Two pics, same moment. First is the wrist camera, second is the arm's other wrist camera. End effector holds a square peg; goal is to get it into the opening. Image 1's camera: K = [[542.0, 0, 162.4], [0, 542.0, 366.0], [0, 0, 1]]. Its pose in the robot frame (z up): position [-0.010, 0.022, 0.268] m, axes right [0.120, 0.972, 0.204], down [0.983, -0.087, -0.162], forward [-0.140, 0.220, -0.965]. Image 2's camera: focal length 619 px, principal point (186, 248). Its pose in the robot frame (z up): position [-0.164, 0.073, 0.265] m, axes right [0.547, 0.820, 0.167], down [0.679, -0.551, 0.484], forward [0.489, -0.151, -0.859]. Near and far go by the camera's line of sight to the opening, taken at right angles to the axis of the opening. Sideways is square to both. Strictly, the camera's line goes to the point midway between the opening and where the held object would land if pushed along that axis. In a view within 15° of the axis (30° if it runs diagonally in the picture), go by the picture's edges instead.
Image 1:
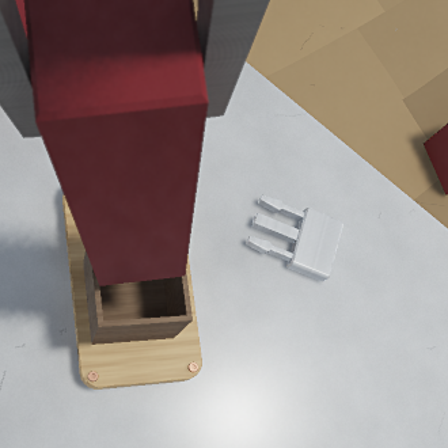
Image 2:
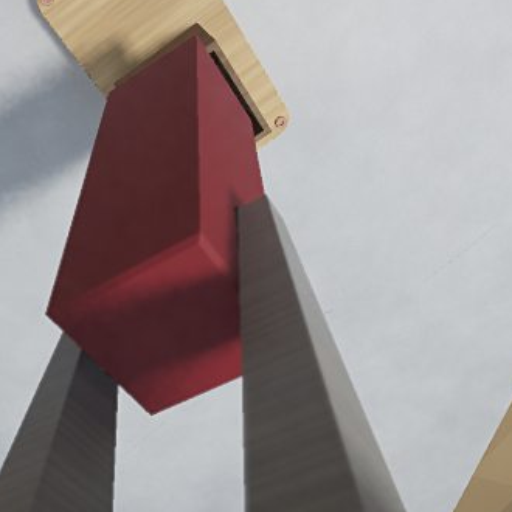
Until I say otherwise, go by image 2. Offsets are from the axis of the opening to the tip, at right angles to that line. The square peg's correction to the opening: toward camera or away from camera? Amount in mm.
Away from camera, 12 mm.

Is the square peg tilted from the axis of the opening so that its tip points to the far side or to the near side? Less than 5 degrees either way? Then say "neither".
neither

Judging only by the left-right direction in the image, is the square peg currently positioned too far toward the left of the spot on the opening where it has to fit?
Yes

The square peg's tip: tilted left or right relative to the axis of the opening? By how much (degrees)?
12 degrees right
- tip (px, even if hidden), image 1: (137, 241)
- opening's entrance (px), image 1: (141, 277)
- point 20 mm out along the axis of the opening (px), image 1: (149, 261)
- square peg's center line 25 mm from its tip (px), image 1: (134, 215)
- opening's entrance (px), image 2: (198, 120)
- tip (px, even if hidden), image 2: (181, 104)
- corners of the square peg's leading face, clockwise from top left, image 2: (114, 91), (195, 38), (246, 117), (168, 163)
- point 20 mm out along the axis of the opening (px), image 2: (209, 138)
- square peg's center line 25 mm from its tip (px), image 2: (179, 136)
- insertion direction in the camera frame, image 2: [-0.17, -0.48, 0.86]
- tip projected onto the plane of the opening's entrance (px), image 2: (176, 96)
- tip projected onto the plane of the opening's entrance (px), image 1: (134, 250)

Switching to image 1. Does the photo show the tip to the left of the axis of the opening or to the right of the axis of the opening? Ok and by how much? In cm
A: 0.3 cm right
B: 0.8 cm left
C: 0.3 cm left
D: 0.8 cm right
B

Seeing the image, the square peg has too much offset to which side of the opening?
The left

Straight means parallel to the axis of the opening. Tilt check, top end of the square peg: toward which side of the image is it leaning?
Left

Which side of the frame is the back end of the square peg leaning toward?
Left
